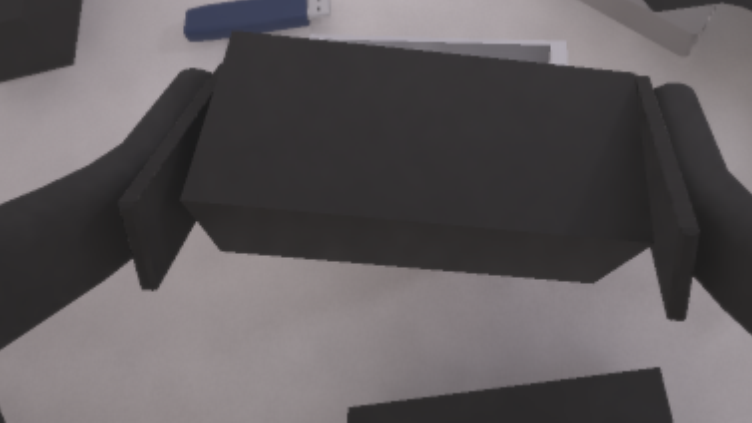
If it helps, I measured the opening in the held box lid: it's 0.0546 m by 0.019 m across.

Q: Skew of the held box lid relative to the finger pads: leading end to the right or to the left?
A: left
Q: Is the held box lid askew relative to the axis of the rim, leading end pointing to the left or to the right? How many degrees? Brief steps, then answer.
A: Leading end at (417, 192)
20 mm back along its center line: (425, 152)
If it were straight, that would be at (402, 151)
The difference has a component of 22.3 px to the right
At about 7.02 px/mm, that's 22.3 / 7.02 = 3.2 mm
Its back end leans asin(3.2 / 20) = 9° that way, so its leading end points to the left
So: left, 9 degrees
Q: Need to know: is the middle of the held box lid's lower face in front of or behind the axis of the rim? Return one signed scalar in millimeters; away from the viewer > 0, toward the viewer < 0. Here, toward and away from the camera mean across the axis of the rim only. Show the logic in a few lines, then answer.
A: Leading end at (417, 192), rim at (432, 77)
Gap along the axis ≈ 6.0 mm
Pushed straight on, it lands at (420, 202)
Its miss has a component of 116.1 px toward the viewer
Scale that way ≈ 5.23 px/mm
Offset = 116.1 / 5.23 = 22.2 mm
So: -22.2
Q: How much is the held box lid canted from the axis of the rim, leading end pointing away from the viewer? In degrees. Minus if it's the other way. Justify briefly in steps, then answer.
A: Leading end at (417, 192)
20 mm back along its center line: (425, 152)
If it were straight, that would be at (402, 151)
The difference has a component of 7.3 px toward the viewer
At about 6.85 px/mm, that's 7.3 / 6.85 = 1.1 mm
Its back end leans asin(1.1 / 20) = 3° that way, so its leading end points away from the viewer
So: 3
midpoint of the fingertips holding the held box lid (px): (430, 105)
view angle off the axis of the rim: 26 degrees
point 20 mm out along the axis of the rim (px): (423, 27)
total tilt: 10 degrees
